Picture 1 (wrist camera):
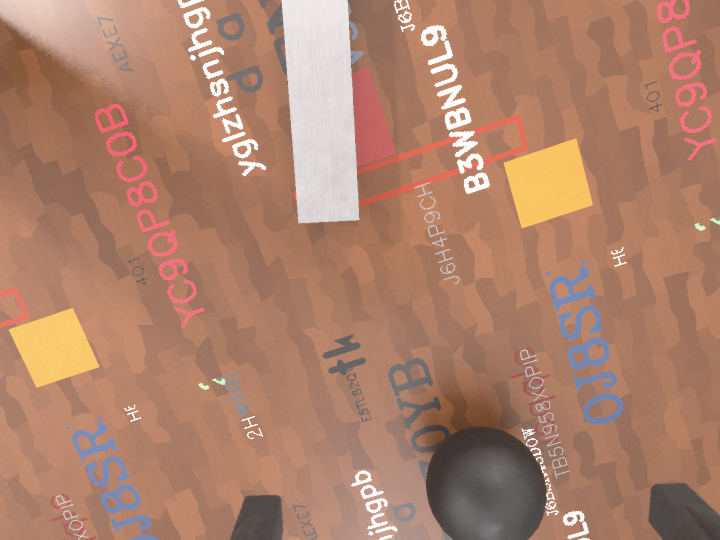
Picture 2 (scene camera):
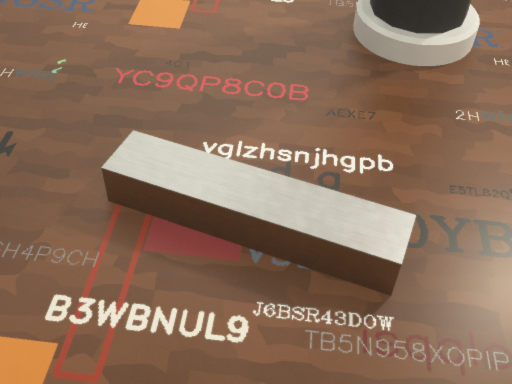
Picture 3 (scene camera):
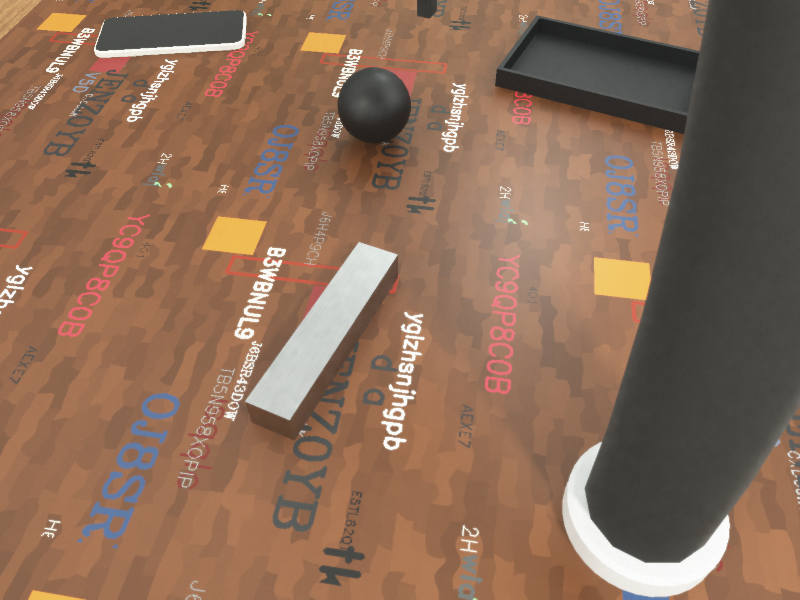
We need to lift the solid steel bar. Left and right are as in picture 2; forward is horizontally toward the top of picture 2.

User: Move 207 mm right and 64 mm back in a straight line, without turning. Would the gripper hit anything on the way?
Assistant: No.
